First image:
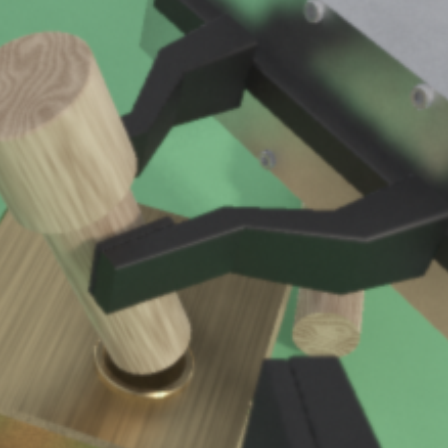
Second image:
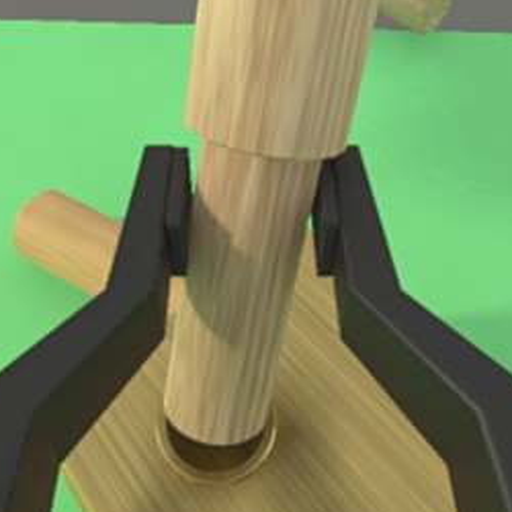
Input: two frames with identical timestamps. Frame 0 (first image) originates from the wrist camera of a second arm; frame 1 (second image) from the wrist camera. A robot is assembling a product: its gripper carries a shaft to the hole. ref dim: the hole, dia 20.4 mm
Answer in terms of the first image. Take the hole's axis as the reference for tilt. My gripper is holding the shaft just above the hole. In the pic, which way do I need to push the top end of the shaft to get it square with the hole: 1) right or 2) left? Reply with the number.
1
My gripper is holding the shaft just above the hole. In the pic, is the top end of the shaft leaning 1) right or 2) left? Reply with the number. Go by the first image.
2
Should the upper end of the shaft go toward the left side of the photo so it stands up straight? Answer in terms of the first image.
No
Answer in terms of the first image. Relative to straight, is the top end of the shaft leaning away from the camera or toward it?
It leans 12 degrees toward the camera.
